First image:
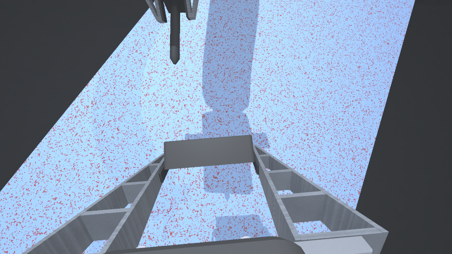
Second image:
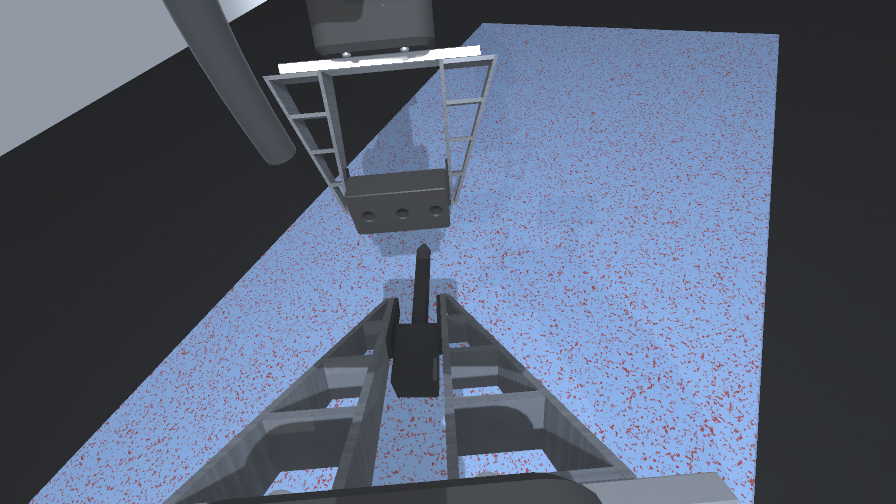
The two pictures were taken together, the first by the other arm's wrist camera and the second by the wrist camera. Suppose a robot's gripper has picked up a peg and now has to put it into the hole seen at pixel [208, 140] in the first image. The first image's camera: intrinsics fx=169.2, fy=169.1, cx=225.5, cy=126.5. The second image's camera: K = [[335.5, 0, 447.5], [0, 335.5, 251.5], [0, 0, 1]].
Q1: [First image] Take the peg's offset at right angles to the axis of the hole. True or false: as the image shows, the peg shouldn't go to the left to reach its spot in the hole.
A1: True
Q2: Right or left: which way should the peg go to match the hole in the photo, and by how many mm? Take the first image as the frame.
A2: Right, 24.0 mm
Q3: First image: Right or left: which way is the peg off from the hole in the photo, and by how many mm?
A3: Left, 24.0 mm
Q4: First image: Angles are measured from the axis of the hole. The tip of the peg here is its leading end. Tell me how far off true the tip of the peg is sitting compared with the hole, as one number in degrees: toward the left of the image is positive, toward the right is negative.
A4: 2.5°
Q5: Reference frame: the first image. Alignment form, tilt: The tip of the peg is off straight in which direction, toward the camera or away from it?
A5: The tip is off straight by 2.5° away from the camera.
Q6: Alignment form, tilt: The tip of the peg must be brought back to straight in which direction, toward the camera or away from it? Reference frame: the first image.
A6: The tip must be brought back 2.5° toward the camera.
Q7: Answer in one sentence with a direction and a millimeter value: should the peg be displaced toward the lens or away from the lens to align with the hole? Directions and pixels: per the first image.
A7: It should be displaced 28.7 mm away from the lens.
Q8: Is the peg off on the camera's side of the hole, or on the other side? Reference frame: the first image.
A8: the camera's side
